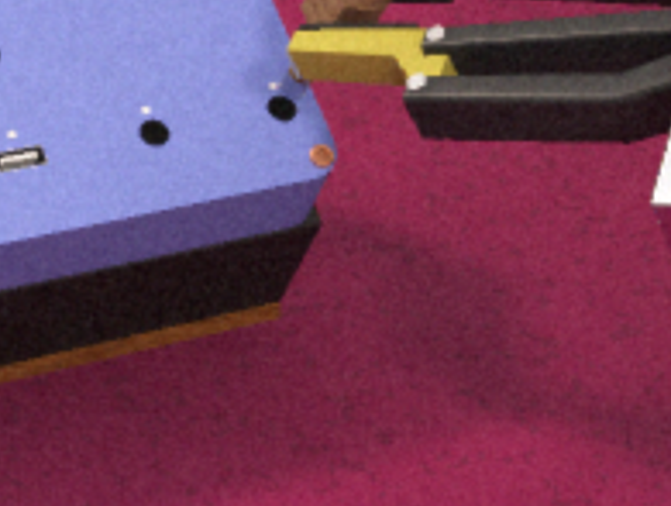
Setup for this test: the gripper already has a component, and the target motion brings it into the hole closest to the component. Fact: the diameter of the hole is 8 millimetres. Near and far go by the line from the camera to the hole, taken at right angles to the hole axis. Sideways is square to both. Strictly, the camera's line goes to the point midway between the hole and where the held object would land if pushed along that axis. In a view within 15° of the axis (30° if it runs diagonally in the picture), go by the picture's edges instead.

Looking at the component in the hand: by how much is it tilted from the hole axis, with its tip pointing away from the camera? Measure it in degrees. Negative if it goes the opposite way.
-5.3
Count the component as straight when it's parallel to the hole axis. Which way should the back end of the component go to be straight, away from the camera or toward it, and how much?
Toward the camera, 5.3 degrees.
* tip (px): (291, 89)
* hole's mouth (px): (282, 108)
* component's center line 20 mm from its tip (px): (319, 44)
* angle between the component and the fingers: 47.6 deg
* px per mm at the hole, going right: 3.8
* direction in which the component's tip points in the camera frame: [-0.33, 0.62, 0.71]
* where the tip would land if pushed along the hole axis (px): (284, 104)
